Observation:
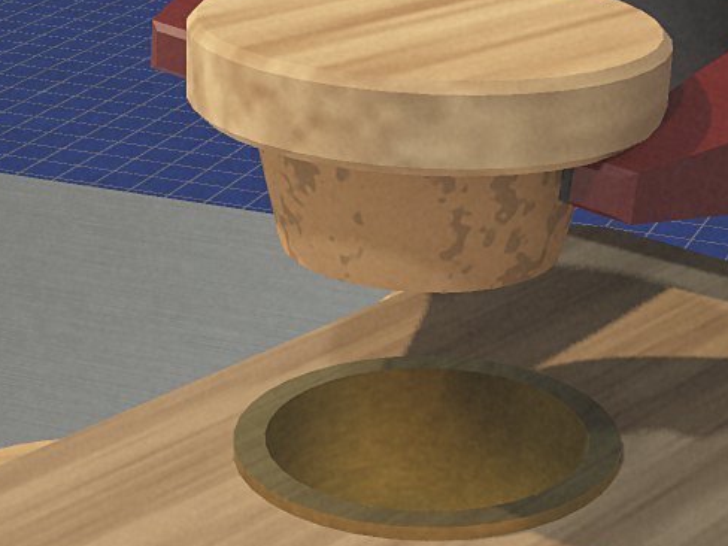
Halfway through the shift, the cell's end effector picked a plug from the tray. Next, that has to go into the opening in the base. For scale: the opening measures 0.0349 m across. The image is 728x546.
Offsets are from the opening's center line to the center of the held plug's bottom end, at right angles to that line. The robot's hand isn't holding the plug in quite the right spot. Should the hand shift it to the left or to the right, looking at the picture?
It should shift it to the right.
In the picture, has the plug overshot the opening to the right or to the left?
It has overshot to the left.
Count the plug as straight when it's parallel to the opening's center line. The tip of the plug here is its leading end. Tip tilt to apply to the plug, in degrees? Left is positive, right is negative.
-2°
